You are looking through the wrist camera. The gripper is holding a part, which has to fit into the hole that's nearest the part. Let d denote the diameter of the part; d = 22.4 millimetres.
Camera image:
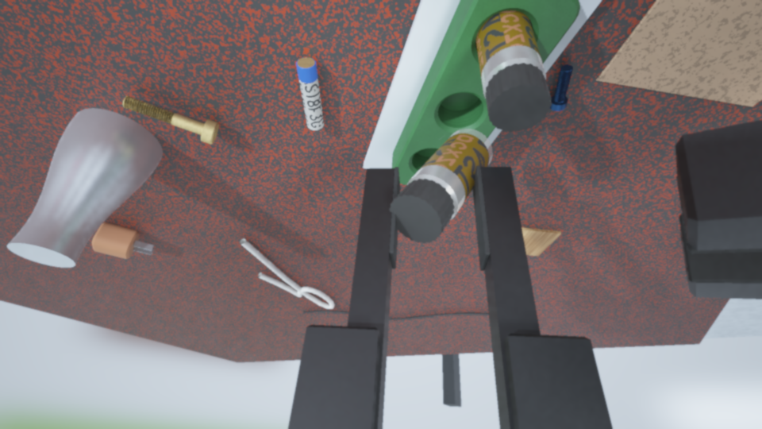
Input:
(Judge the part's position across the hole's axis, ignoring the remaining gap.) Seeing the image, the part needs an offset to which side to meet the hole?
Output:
The left

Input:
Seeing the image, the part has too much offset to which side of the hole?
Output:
The right

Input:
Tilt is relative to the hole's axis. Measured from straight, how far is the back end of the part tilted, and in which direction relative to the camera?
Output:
23°, toward the camera

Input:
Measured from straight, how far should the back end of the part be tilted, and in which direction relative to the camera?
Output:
23°, away from the camera

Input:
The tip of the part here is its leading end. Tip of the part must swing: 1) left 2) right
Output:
1

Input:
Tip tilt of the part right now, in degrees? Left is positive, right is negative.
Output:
-22°
